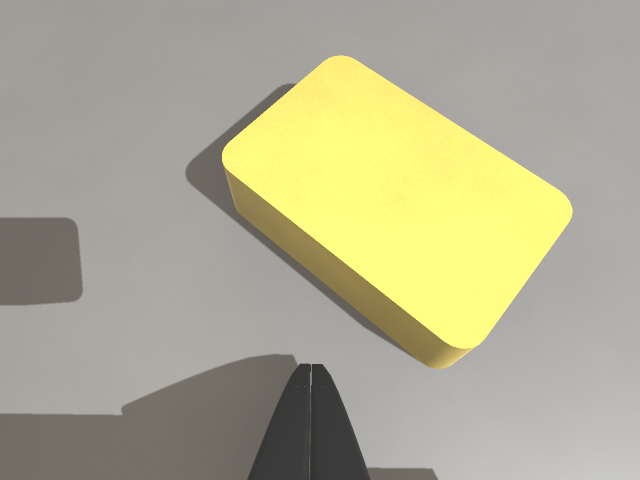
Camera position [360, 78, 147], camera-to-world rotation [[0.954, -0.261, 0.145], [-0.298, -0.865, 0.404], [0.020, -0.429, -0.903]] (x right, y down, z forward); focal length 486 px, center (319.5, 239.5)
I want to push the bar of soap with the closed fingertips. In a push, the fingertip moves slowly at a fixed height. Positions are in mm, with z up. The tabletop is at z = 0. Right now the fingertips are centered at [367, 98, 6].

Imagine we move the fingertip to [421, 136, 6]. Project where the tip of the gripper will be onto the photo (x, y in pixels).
[434, 220]

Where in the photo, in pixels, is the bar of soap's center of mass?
[386, 203]

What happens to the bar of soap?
It slides, and turns counterclockwise by about 35° (seen from above).
